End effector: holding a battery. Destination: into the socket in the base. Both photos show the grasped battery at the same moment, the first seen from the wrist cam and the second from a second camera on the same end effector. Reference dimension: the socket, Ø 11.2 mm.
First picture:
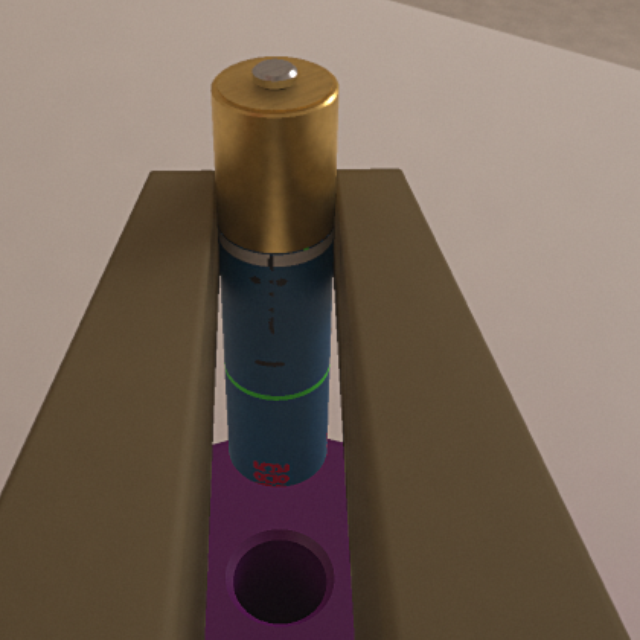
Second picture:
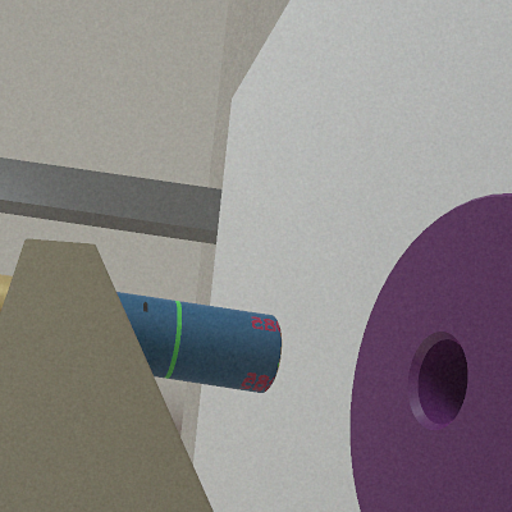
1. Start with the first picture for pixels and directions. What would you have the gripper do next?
It's lined up and straight, so slide it straight in.
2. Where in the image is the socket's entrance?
(279, 575)
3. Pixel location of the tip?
(277, 449)
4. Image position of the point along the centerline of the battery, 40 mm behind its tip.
(275, 124)
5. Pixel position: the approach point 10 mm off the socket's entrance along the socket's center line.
(279, 522)
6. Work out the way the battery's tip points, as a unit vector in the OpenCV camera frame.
[0.02, 0.83, 0.55]
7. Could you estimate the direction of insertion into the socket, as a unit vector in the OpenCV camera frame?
[0.02, 0.83, 0.55]
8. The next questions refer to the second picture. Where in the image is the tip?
(268, 354)
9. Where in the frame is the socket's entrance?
(435, 380)
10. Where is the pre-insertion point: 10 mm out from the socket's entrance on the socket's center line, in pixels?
(359, 368)
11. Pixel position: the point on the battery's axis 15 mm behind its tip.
(156, 337)
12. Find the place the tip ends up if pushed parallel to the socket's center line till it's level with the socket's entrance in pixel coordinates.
(434, 379)
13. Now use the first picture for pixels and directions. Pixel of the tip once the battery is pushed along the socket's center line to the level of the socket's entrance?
(278, 574)
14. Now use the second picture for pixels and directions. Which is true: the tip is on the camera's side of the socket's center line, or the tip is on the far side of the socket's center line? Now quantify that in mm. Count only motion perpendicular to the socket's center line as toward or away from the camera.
0 mm
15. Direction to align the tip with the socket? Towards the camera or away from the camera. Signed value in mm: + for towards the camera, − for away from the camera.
0
